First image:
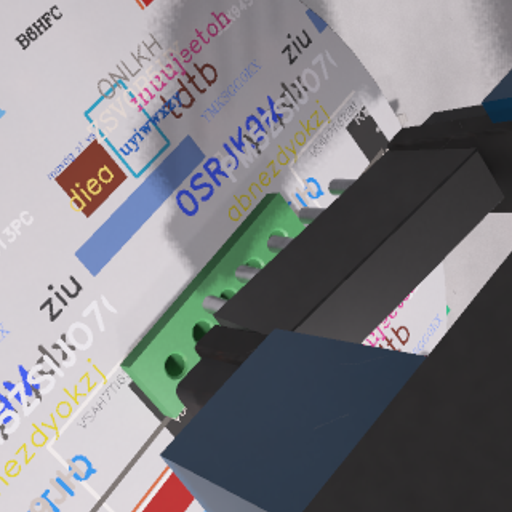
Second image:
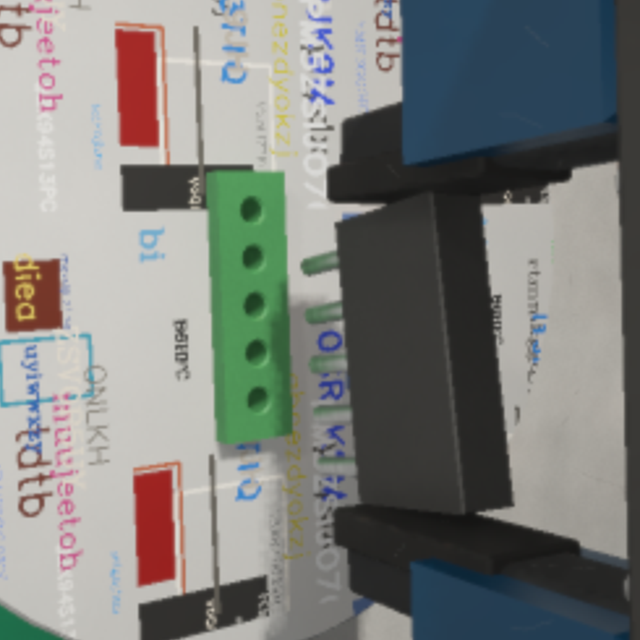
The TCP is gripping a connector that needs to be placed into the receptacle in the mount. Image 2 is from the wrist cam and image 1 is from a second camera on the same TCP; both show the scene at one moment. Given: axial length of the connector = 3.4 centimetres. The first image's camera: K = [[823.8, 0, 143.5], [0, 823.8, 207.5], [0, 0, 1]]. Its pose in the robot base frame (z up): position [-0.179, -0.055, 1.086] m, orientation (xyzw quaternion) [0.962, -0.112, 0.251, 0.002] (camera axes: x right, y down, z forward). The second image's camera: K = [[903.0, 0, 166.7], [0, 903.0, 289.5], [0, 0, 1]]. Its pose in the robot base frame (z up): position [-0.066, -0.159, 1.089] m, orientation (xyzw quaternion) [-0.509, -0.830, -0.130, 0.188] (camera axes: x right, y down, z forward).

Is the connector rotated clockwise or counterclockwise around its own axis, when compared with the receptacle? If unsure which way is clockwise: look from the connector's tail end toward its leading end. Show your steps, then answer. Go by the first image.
Across its leading end, its midline runs from [204, 309] to [341, 182]
Matched to the receptacle, that would run from [207, 313] to [338, 178]
So it's rolled about 3° clockwise
Final answer: Clockwise
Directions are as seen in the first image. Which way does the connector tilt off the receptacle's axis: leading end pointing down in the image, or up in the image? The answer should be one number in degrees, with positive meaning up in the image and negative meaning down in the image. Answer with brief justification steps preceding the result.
Leading end at [274, 244]
30 mm back along its center line: [382, 261]
If it were straight, that would be at [403, 241]
The difference has a component of 21.6 px down in the image
At about 6.96 px/mm, that's 21.6 / 6.96 = 3.1 mm
Its tail end leans asin(3.1 / 30) = 6° that way, so its leading end points up in the image
Final answer: 6
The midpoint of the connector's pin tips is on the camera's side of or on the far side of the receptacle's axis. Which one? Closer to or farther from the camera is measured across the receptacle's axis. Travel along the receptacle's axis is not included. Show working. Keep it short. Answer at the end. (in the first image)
The first image: leading end at [274, 244], receptacle at [229, 300]
The second image: leading end at [316, 364], receptacle at [256, 306]
Let g be the gap along the axis, d the offset away from the first image's camera, and s the offset downward in the first image
s ≈ -10.4 mm
In the first image it looks 7.2 mm out along the axis: 0.57 g + 0.82 d + 0.05 s = 7.2
In the second image it looks 10.4 mm out along the axis: 0.53 g - 0.53 d - 0.66 s = 10.4
Solving: g = 9.5 mm, d = 2.8 mm
Final answer: Far side
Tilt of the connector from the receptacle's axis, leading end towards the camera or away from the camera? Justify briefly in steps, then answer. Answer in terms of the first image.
Leading end at [274, 244]
30 mm back along its center line: [382, 261]
If it were straight, that would be at [403, 241]
The difference has a component of 18.8 px towards the camera
At about 5.08 px/mm, that's 18.8 / 5.08 = 3.7 mm
Its tail end leans asin(3.7 / 30) = 7° that way, so its leading end points away from the camera
Final answer: Away
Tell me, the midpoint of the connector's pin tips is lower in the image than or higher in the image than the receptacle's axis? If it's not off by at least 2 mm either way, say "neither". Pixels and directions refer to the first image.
Higher
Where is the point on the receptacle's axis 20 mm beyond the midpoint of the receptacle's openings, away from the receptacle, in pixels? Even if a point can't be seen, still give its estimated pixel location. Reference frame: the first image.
[300, 306]
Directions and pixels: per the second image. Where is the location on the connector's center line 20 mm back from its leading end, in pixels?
[400, 356]
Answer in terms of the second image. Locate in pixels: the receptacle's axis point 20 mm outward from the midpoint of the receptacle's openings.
[328, 311]
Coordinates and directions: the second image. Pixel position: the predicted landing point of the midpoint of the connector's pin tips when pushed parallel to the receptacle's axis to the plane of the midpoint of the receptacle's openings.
[283, 359]
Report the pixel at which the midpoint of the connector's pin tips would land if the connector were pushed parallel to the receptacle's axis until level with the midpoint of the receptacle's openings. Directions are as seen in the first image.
[243, 244]
